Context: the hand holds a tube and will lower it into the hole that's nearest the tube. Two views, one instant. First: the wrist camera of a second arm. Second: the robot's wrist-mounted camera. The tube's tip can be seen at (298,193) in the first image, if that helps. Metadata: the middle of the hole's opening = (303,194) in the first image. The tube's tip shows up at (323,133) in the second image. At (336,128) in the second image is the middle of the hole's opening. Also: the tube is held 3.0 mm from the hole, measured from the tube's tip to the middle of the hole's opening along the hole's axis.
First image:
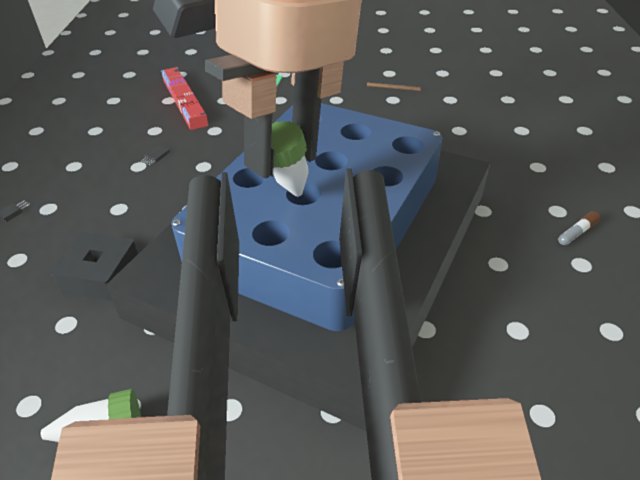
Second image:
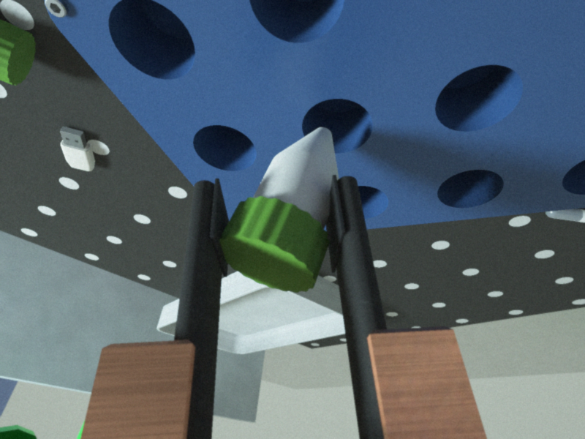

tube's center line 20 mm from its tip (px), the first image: (291,171)
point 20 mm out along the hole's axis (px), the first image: (302,168)
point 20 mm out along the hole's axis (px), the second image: (334,175)
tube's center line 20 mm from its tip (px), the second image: (303,180)
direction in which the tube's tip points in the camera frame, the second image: [0.33, -0.79, 0.51]
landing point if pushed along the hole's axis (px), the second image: (324,127)
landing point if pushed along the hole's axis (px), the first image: (298,196)
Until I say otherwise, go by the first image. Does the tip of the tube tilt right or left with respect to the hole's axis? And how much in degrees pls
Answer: 10° right
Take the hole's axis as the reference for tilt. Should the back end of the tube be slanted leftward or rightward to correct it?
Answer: It should be slanted rightward.
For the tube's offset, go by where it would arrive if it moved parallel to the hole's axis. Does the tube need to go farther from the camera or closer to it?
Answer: Farther from the camera, by 3 mm.
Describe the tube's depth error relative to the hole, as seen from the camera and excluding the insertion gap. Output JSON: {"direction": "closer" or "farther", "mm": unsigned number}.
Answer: {"direction": "closer", "mm": 3}
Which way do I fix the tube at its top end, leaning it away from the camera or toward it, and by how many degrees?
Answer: Away from the camera, 10°
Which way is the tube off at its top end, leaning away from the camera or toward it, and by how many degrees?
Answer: Toward the camera, 10°
